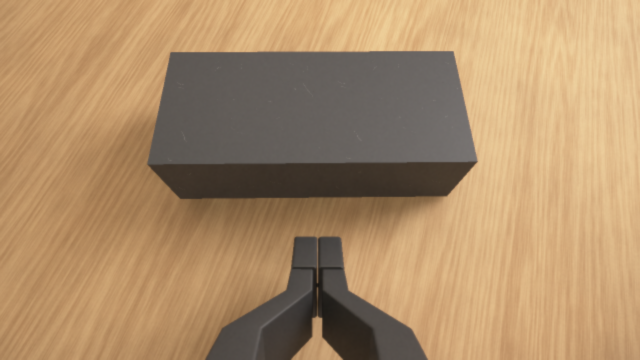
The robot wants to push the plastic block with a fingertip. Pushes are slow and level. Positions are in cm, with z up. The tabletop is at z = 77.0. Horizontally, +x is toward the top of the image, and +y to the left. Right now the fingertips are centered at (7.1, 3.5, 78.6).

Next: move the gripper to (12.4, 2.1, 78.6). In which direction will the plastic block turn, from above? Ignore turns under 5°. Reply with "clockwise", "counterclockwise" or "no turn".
counterclockwise
